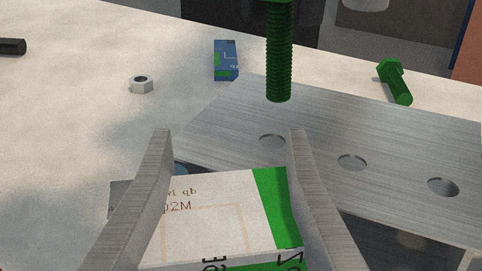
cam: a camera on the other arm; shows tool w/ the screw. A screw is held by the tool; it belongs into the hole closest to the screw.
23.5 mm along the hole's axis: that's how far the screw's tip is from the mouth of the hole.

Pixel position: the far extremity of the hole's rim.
[272, 133]
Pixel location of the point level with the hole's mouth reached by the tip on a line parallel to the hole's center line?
[274, 138]
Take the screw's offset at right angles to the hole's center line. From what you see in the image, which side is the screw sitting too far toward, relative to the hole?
The right
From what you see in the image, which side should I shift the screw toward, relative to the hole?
The left
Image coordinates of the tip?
[278, 97]
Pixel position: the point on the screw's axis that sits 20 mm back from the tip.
[279, 57]
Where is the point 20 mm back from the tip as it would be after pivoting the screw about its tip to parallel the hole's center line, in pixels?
[281, 57]
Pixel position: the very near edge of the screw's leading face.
[277, 103]
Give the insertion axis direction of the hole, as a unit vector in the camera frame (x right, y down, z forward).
[-0.03, 0.83, 0.56]
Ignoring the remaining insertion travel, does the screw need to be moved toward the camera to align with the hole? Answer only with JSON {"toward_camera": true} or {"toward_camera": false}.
{"toward_camera": true}
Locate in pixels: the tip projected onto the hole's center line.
[275, 99]
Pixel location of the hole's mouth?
[272, 141]
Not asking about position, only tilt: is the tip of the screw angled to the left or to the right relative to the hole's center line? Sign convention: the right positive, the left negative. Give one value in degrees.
3
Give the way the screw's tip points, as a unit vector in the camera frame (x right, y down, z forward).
[0.03, 0.82, 0.57]
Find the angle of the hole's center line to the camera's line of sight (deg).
56°
